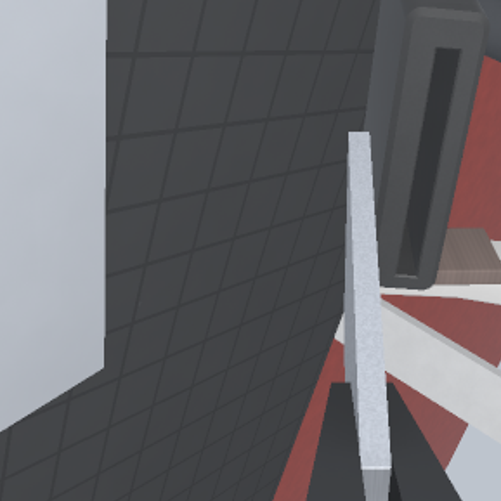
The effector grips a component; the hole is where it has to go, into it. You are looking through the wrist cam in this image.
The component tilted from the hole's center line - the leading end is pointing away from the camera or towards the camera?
Towards
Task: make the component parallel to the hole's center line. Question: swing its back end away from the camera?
No
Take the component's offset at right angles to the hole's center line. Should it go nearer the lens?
Yes
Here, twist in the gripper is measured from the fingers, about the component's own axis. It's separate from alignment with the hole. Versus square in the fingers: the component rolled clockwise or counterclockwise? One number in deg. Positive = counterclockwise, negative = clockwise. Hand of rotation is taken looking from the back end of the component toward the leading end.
0
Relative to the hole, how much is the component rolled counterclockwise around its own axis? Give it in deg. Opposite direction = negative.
6
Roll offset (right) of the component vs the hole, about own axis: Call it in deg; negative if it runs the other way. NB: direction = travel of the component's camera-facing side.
-6
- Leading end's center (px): (355, 240)
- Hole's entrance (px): (425, 173)
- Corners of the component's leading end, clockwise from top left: (348, 131), (369, 131), (360, 326), (343, 326)
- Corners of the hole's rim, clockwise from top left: (436, 48), (460, 51), (416, 276), (396, 275)
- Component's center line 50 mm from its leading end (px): (360, 387)
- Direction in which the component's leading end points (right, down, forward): [0.00, -0.74, 0.68]
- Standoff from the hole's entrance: 17.2 mm
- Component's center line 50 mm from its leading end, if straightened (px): (363, 360)
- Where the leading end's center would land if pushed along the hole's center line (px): (352, 208)
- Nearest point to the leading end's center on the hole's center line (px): (432, 204)
